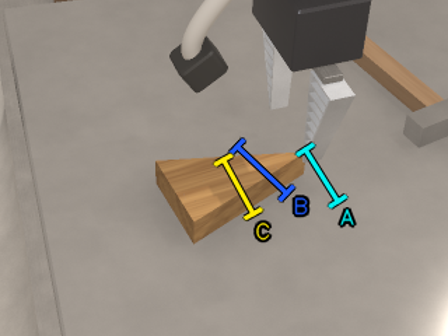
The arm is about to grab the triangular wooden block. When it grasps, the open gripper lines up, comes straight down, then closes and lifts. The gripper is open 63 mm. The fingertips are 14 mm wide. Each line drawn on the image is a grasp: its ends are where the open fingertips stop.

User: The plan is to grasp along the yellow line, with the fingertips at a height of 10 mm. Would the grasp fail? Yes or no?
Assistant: No
